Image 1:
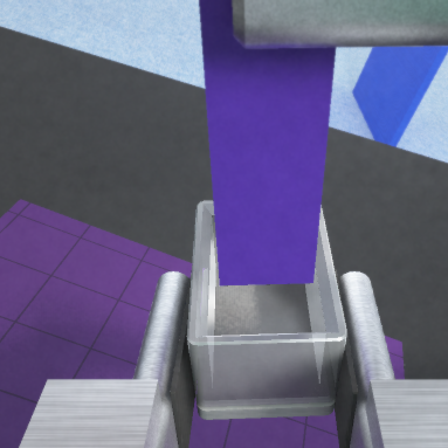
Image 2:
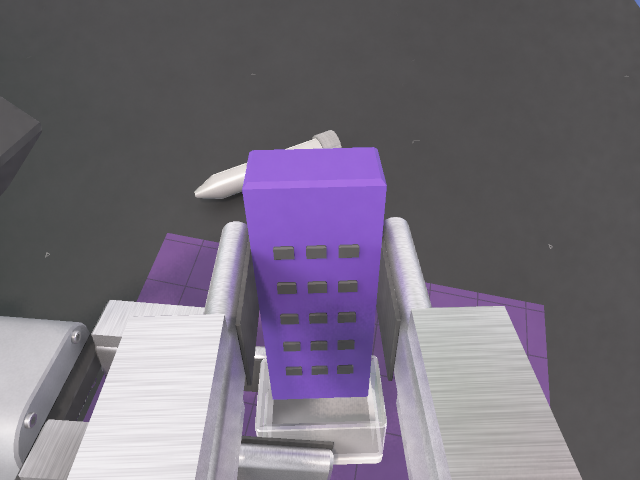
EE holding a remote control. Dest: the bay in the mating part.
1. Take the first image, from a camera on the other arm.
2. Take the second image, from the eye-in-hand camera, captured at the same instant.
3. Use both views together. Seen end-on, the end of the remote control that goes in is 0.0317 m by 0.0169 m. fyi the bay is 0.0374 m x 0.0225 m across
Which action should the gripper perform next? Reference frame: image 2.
It's lined up and straight, so push it straight in.
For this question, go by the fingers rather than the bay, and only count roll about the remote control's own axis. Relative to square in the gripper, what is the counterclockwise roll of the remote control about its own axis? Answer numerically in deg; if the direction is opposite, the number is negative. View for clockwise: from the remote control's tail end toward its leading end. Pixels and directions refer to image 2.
0
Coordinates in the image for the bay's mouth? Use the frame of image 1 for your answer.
(262, 260)
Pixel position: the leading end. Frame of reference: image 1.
(262, 233)
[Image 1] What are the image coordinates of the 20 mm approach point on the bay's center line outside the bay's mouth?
(263, 179)
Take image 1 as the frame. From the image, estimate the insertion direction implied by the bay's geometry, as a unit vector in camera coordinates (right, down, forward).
[-0.01, 0.71, 0.70]
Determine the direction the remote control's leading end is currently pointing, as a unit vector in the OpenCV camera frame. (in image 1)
[-0.01, 0.71, 0.70]
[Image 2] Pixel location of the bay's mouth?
(320, 390)
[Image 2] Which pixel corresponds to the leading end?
(319, 378)
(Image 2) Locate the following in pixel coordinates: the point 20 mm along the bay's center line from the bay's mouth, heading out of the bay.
(319, 355)
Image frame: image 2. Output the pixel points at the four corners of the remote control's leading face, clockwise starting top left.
(278, 362), (360, 359), (364, 395), (276, 398)
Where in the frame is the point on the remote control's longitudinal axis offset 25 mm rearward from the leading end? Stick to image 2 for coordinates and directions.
(318, 331)
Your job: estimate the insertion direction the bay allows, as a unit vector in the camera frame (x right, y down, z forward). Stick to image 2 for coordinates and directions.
[0.01, 0.77, 0.64]
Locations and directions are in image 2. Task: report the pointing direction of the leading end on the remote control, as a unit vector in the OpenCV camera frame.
[0.01, 0.77, 0.64]
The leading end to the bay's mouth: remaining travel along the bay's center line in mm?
7.2 mm
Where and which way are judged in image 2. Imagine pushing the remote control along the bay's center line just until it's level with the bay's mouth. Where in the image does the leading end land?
(320, 390)
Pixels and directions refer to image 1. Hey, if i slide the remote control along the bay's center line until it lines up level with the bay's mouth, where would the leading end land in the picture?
(262, 260)
